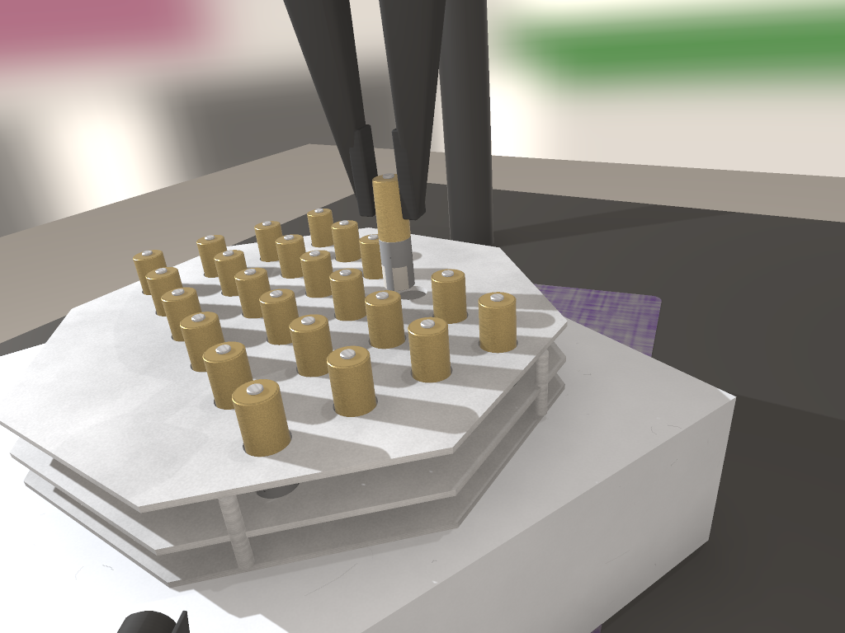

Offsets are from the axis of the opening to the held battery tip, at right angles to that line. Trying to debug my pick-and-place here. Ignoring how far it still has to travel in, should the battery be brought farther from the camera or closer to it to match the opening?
Farther
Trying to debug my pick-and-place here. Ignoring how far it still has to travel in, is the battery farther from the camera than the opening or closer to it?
Closer
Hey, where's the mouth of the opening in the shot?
[410, 292]
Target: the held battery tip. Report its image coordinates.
[399, 285]
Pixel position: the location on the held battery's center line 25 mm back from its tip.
[394, 233]
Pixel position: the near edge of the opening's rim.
[411, 299]
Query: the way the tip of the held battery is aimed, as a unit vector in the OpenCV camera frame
[0.07, 0.89, 0.45]
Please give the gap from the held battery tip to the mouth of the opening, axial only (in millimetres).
6
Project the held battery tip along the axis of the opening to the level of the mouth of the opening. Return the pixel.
[400, 297]
